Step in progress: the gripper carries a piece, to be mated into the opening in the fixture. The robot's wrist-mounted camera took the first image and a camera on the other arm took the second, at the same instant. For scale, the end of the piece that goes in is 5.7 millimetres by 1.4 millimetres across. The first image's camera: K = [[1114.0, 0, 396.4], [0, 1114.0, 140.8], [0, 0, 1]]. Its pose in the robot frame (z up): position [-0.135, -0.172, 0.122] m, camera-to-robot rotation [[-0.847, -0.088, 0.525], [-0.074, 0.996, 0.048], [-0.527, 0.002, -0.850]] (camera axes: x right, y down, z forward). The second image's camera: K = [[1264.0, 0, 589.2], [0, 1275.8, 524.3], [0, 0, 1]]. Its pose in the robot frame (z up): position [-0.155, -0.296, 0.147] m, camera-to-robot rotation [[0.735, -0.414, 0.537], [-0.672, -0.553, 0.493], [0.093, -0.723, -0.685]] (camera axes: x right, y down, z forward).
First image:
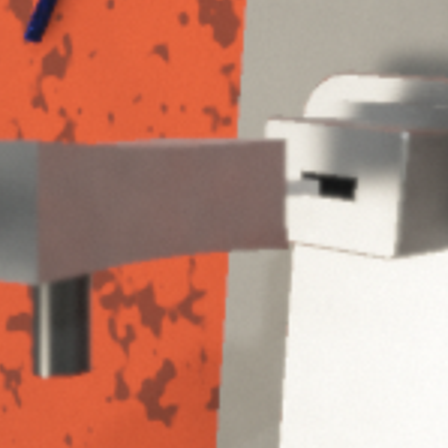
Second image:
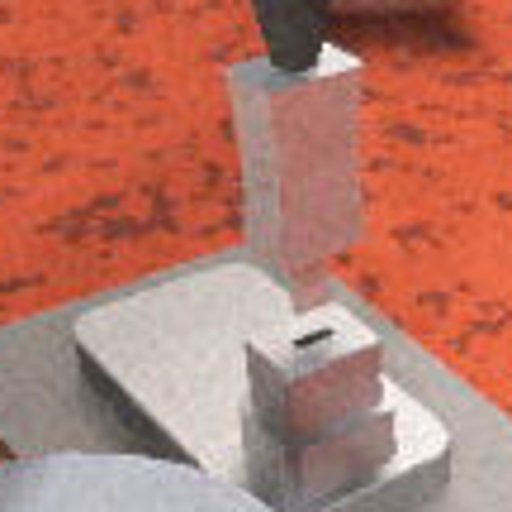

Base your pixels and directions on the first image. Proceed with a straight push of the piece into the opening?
No. Turn the piece 5° clockwise, as seen from its back end. Then guide it straight in.
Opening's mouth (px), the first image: [327, 186]
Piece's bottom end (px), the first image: [295, 186]
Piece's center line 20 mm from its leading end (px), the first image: [137, 197]
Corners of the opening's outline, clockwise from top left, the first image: [302, 172], [356, 179], [354, 200], [300, 193]
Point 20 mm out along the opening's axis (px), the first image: [184, 195]
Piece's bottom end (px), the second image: [311, 308]
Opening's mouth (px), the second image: [313, 337]
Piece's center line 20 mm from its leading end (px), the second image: [302, 181]
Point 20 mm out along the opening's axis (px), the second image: [304, 216]
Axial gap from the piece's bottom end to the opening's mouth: 5.2 mm
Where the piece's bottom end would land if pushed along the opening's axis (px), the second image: [313, 338]
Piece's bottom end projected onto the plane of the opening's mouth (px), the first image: [328, 184]
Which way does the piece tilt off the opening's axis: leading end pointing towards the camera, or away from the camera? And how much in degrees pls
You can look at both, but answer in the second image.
0°
